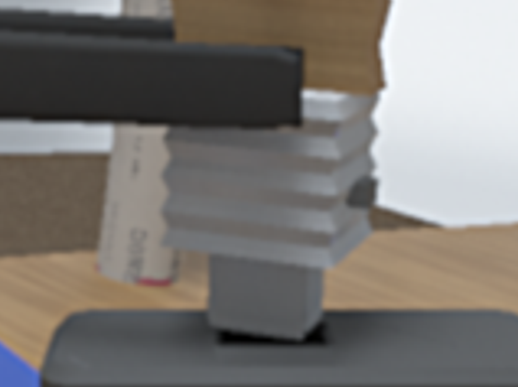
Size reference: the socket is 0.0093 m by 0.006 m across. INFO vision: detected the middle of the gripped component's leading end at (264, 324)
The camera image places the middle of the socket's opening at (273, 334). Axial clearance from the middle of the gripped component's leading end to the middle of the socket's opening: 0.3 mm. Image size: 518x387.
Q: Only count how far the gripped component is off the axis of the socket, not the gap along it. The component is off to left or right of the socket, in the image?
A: Left
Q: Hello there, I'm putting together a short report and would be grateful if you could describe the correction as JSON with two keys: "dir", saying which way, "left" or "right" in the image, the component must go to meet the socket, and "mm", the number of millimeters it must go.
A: {"dir": "right", "mm": 0.8}
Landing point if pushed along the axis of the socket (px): (264, 328)
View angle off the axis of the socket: 72.6°
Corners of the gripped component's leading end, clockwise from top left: (212, 326), (231, 311), (316, 323), (299, 339)
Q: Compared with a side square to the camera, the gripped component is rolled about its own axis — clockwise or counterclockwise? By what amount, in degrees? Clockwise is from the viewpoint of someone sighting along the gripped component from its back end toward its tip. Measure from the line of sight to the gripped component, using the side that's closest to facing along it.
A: 17.4° clockwise
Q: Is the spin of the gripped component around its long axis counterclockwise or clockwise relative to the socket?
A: Clockwise
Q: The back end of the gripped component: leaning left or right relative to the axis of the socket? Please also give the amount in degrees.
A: 2.3° right
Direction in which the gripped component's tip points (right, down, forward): [-0.04, 0.97, 0.23]
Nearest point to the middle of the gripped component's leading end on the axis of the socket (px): (273, 330)
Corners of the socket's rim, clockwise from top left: (220, 324), (323, 324), (328, 344), (220, 344)
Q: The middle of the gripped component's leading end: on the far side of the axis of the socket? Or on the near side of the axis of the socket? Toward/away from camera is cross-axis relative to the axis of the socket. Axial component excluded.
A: Far side
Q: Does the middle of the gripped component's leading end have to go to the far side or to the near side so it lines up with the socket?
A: Near side
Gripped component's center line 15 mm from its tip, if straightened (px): (265, 161)
